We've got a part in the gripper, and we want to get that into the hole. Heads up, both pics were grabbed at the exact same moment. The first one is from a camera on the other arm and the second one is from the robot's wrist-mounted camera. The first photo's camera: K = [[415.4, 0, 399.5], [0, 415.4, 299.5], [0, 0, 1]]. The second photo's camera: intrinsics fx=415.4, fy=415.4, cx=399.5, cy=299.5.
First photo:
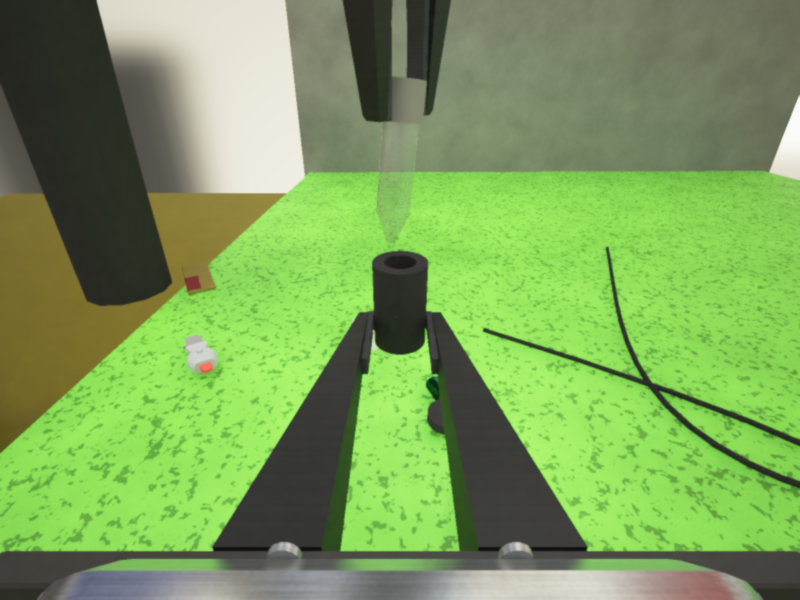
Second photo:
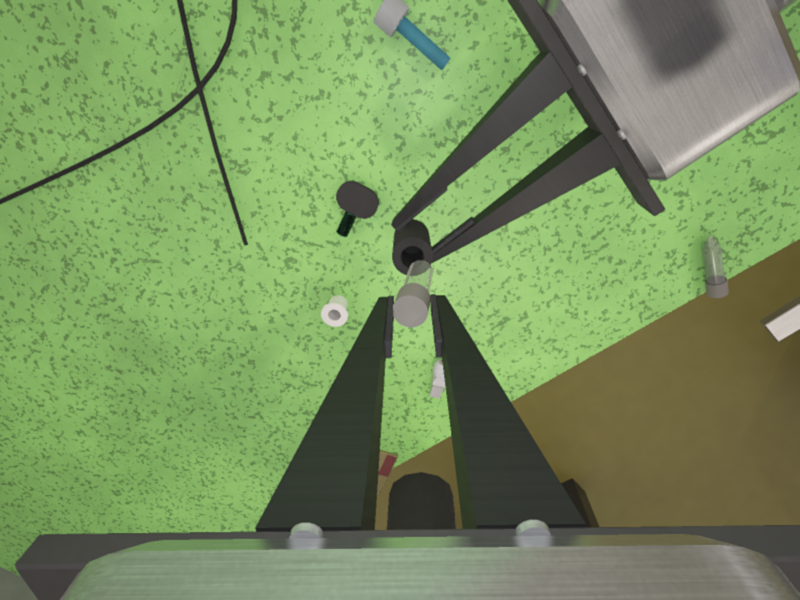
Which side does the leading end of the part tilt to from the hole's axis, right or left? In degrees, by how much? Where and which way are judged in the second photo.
Right, 8°
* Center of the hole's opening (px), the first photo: [400, 261]
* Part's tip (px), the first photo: [390, 241]
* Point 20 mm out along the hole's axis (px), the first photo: [400, 210]
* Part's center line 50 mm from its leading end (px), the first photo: [403, 85]
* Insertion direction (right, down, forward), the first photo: [0.00, 0.87, 0.50]
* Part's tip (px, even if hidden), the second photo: [423, 263]
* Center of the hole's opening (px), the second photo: [412, 257]
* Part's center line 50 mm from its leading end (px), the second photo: [410, 310]
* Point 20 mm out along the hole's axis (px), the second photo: [412, 271]
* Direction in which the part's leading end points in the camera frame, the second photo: [0.15, -0.44, 0.89]
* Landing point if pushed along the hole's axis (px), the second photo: [422, 257]
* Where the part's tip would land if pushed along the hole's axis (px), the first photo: [390, 266]
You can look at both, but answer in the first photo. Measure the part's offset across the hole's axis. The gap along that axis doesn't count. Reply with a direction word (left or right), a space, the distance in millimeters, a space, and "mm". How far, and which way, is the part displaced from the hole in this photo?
left 3.5 mm
